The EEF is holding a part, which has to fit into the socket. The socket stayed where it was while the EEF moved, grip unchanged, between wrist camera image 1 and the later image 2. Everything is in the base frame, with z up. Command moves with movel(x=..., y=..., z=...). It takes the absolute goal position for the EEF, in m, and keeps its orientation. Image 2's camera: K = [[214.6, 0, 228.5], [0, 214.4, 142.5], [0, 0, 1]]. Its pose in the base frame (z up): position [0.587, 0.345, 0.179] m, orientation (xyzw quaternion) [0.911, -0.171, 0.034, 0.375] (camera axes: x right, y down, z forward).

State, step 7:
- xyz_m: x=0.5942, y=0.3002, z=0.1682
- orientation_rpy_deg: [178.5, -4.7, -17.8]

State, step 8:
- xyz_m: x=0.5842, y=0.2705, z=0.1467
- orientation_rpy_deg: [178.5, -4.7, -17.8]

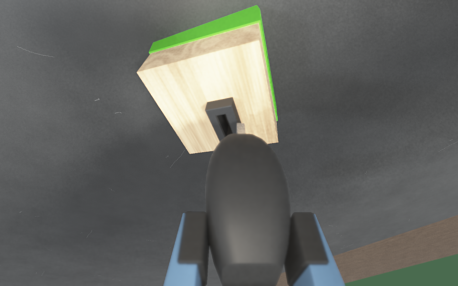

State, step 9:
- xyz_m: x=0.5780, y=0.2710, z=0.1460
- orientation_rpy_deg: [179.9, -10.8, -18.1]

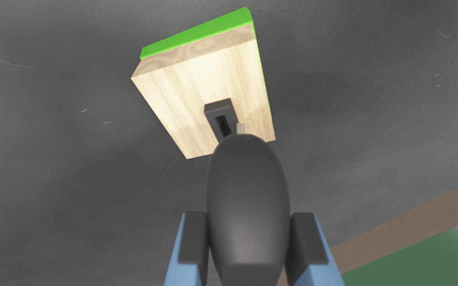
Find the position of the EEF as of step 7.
x=0.5942, y=0.3002, z=0.1682
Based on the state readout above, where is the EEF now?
x=0.5780, y=0.2710, z=0.1460
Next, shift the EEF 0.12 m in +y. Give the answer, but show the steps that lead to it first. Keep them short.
Now at x=0.5780, y=0.2710, z=0.1460
Move by x=0.0000, y=0.1200, z=0.0000
x: 0.5780 + 0.0000 = 0.5780
y: 0.2710 + 0.1200 = 0.3910
z: 0.1460 + 0.0000 = 0.1460
Answer: movel(x=0.5780, y=0.3910, z=0.1460)
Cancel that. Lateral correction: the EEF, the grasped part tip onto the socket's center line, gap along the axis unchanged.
movel(x=0.5707, y=0.2751, z=0.1447)
